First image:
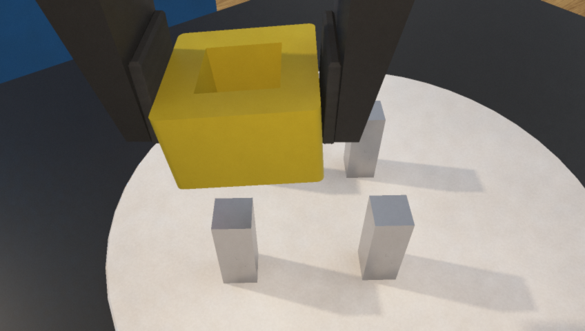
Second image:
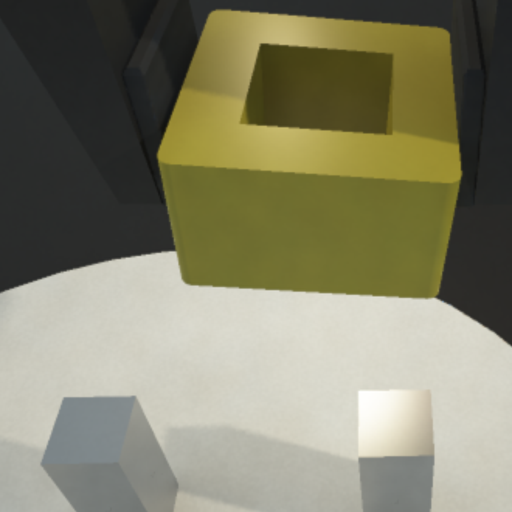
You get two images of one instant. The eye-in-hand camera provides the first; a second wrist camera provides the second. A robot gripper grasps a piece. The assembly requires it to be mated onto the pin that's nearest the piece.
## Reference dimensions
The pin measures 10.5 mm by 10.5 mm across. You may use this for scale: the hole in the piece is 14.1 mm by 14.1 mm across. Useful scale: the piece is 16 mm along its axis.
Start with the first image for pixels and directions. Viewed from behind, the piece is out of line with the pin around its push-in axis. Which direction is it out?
Clockwise
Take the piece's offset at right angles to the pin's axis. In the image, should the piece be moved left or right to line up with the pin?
Left
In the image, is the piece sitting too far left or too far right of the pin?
Right
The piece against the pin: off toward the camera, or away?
toward the camera
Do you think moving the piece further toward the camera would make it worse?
Yes
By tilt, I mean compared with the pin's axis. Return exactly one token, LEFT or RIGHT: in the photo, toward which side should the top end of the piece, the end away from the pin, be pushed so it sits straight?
RIGHT
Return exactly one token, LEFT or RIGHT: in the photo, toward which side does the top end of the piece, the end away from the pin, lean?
LEFT
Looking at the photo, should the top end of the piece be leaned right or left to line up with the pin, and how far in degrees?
Right, 5°
